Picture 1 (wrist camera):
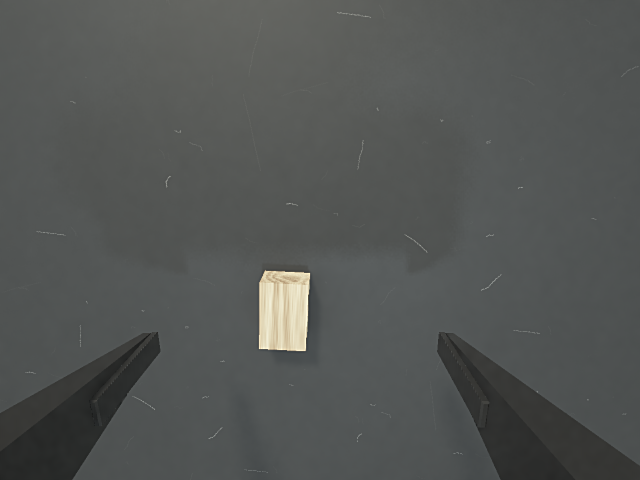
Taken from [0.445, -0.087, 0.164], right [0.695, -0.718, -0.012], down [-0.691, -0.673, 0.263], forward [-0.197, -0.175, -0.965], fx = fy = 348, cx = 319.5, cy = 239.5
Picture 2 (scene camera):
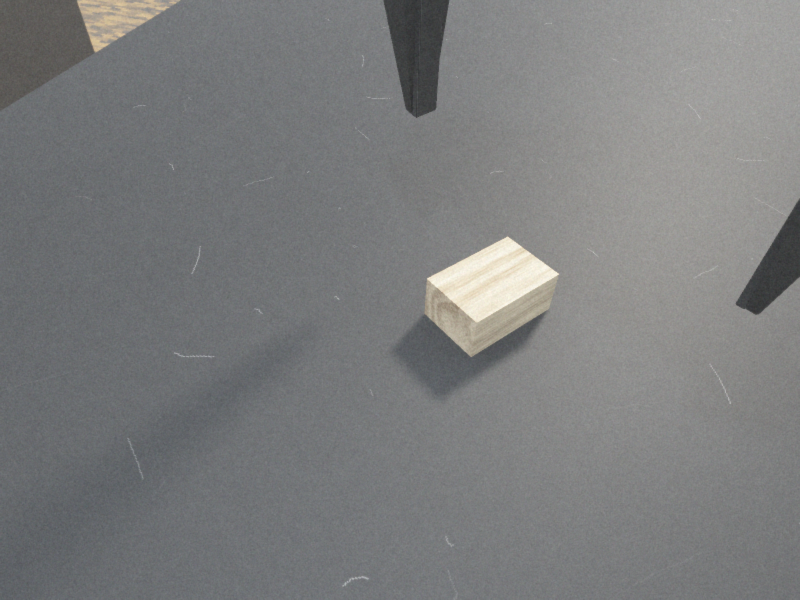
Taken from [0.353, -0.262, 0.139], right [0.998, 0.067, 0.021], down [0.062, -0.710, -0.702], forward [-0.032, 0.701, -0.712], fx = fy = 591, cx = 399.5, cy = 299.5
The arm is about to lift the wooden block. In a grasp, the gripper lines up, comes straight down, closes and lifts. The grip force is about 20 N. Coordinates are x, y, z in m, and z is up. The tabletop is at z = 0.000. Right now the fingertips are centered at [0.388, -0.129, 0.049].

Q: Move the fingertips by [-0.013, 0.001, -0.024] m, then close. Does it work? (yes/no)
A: no

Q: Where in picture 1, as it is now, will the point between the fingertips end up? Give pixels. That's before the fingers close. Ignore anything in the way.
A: [280, 330]

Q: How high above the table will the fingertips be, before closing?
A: 0.025 m

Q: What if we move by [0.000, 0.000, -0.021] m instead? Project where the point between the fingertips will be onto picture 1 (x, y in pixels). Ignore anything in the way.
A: [302, 315]

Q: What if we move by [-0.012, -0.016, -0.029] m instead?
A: [309, 345]
